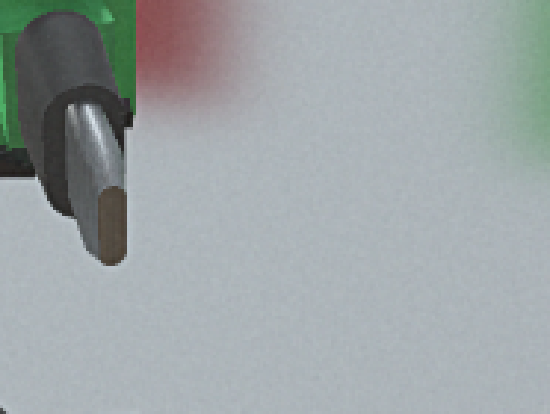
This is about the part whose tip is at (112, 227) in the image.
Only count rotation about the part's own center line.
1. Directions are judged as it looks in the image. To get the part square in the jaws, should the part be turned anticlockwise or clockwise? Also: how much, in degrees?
clockwise, 17°
